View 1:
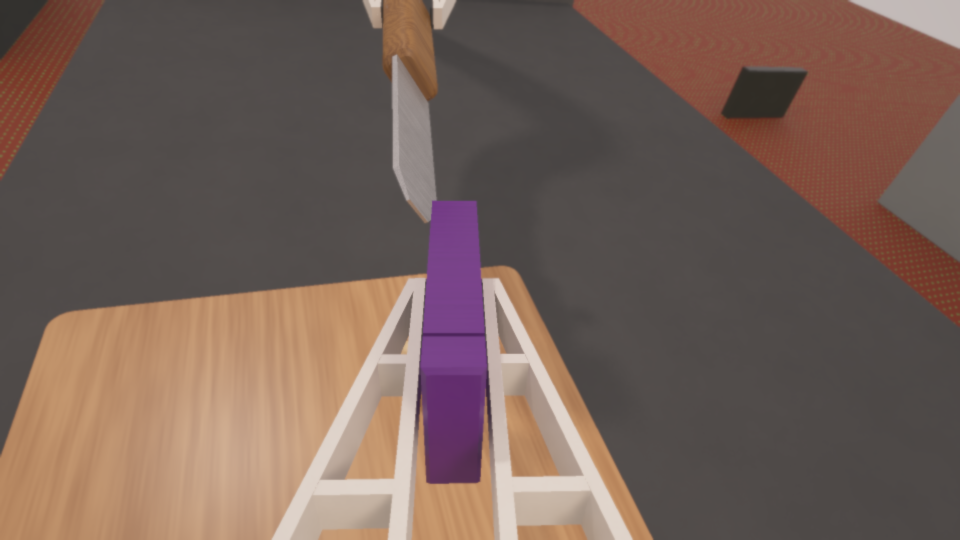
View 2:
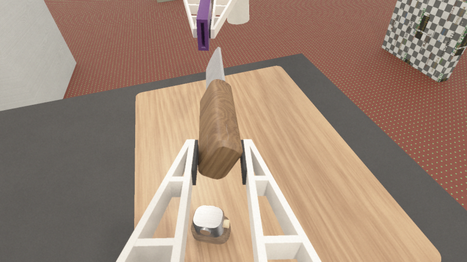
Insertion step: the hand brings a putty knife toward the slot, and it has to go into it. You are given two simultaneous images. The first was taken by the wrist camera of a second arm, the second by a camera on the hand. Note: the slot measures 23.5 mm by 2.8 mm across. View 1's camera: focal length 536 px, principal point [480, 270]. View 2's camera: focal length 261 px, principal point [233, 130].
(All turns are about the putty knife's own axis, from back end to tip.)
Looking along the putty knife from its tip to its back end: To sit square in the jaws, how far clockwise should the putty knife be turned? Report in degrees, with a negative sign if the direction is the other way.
28
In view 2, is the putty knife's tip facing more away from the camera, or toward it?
away
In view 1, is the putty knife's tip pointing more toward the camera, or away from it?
toward
